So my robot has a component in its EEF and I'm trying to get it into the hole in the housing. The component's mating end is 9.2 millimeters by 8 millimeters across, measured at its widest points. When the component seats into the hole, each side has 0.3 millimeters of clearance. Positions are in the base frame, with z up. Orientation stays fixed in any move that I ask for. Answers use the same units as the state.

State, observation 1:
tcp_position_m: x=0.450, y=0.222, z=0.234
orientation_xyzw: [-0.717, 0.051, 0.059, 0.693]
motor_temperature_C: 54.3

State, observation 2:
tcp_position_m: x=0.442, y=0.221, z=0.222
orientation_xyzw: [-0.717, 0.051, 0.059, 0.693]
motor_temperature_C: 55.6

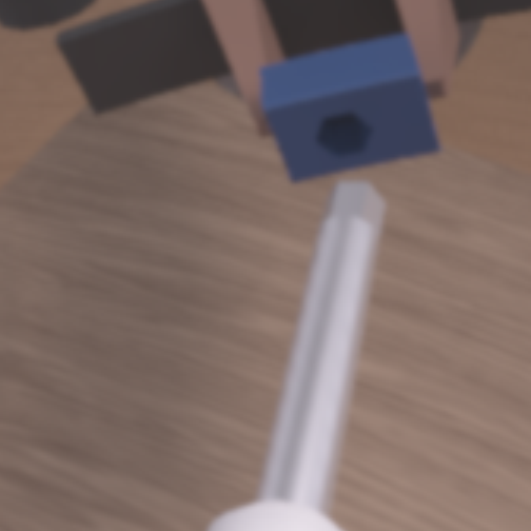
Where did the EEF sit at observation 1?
x=0.450, y=0.222, z=0.234
